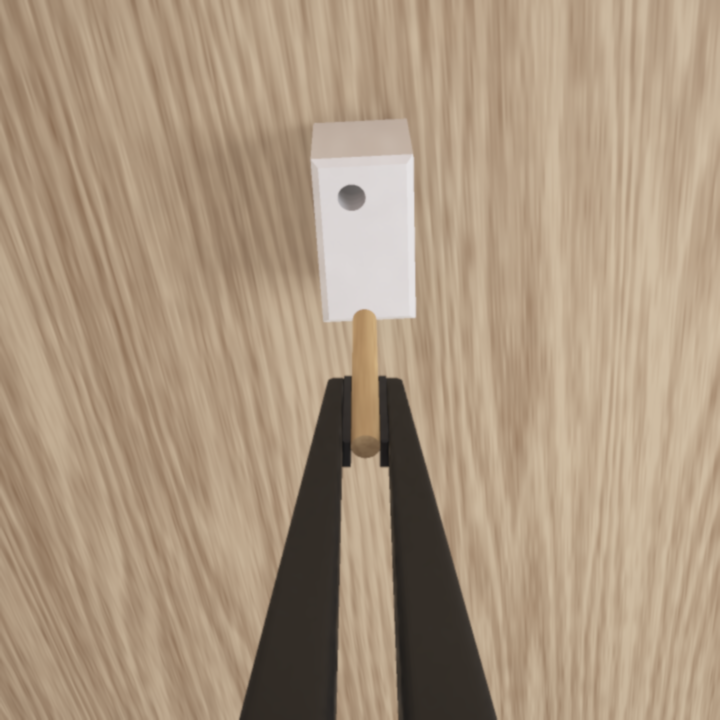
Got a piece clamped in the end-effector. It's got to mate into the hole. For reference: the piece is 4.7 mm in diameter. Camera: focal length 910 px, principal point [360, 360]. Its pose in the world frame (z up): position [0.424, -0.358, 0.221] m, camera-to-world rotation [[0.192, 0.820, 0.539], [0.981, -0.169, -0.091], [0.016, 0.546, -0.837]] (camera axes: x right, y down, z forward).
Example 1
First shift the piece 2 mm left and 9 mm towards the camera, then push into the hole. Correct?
Yes. It's already straight, so go ahead.
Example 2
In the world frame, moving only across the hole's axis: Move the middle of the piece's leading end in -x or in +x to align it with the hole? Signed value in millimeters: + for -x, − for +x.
9
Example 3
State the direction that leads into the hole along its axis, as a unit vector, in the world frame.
[0.00, 0.00, -1.00]
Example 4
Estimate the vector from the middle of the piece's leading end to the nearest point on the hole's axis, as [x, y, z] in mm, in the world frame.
[-9.5, -0.4, 0.0]
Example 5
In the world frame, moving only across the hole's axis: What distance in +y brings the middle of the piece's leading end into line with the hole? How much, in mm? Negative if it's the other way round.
0
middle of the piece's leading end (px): [364, 319]
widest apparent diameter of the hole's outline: 29 px
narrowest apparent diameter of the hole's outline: 26 px
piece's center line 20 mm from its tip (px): [365, 375]
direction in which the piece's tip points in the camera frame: [0.00, -0.55, 0.84]
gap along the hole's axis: 39 mm
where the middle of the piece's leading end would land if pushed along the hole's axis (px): [361, 234]
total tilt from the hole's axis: 1°
